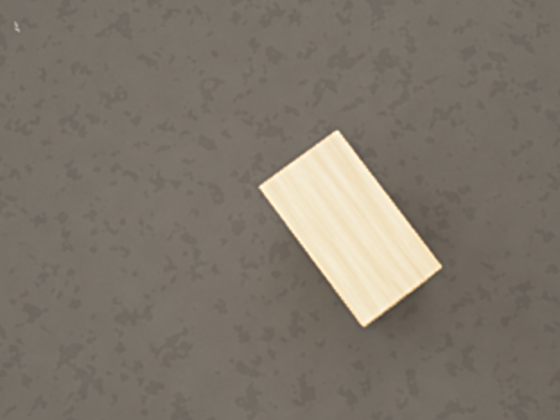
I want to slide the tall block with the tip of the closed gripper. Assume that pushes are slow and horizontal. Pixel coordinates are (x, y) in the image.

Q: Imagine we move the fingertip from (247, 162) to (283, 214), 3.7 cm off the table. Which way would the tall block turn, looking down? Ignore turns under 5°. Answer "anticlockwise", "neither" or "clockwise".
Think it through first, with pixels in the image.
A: In the image, it goes mostly down.
The center of mass is at (353, 241).
The push's line passes left of the center of mass.
Pushing down, left of the center of mass, turns it counterclockwise.
Answer: anticlockwise
